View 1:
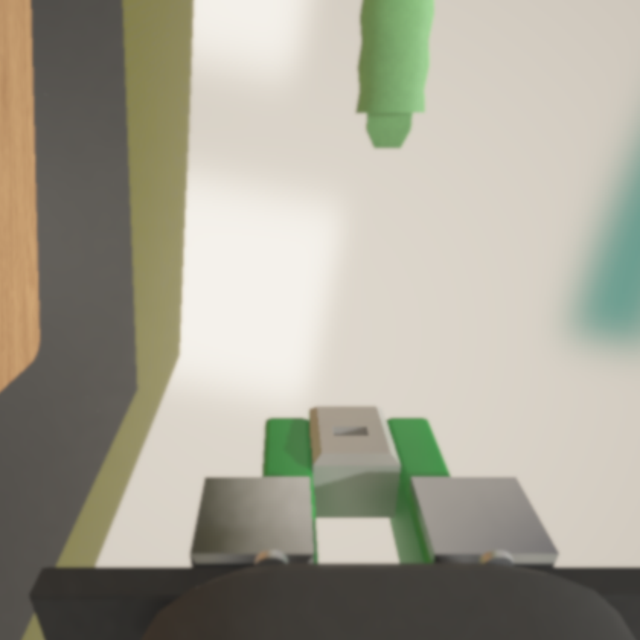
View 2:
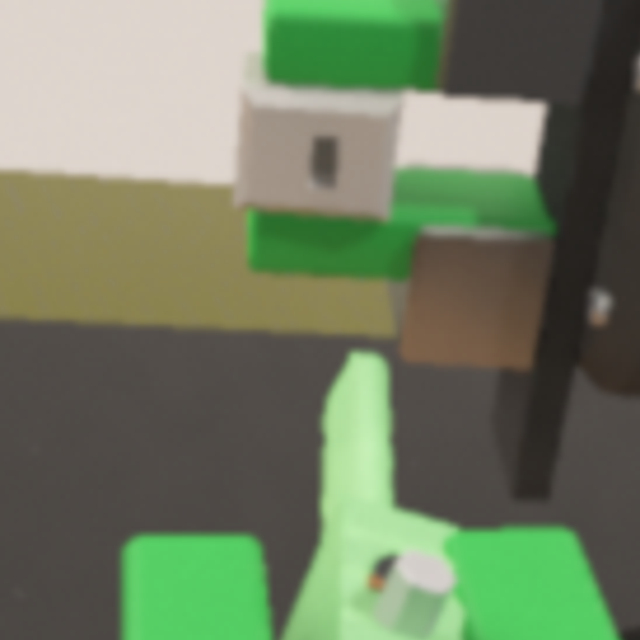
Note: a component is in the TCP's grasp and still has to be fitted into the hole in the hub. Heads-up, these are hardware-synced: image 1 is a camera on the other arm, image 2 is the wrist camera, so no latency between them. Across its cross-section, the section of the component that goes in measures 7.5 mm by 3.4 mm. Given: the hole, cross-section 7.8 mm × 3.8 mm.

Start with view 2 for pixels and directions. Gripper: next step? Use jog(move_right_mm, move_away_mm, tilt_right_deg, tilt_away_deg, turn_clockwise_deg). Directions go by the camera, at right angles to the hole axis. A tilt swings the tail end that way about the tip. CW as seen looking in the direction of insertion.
jog(-3.5, 2.6, 1, 0, -13)
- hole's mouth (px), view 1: x=350, y=431
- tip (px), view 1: x=387, y=148
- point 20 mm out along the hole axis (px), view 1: x=355, y=350
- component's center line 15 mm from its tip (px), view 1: x=394, y=48
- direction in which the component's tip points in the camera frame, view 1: [0.01, 0.92, 0.39]
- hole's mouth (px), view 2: x=324, y=162
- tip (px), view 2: x=356, y=373
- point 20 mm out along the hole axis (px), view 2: x=324, y=226
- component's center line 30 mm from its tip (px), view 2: x=356, y=556
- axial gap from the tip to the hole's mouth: 60.1 mm
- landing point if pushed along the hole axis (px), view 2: x=350, y=144
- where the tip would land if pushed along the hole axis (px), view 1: x=365, y=439
